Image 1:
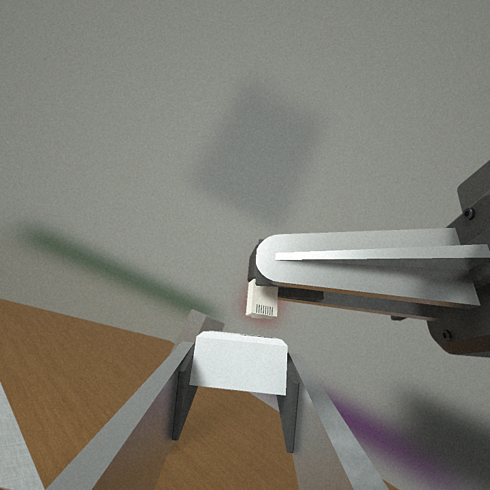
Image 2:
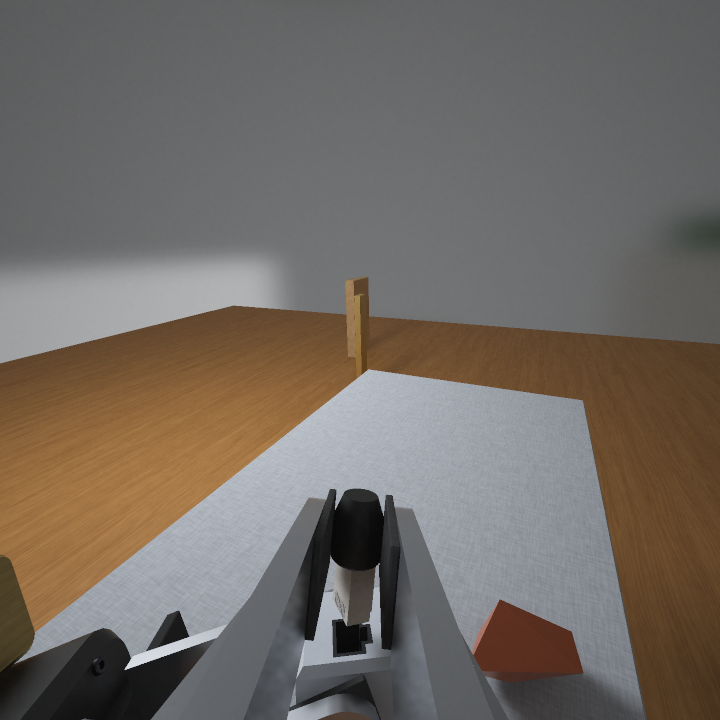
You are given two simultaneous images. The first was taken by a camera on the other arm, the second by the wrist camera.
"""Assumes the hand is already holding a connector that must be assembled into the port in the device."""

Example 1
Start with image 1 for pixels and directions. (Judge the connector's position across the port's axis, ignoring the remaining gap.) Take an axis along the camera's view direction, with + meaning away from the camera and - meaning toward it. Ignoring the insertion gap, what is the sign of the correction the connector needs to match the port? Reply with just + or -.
-
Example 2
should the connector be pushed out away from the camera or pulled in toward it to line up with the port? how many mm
pulled in toward the camera, 1 mm
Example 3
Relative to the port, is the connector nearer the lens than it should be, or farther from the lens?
Farther
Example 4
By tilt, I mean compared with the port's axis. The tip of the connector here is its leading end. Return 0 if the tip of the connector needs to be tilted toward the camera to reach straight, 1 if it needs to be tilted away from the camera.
1
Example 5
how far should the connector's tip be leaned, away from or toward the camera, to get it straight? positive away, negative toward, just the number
+8°
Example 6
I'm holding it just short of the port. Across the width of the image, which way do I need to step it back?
To the left.
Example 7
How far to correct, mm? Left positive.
1 mm
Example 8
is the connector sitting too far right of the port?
yes
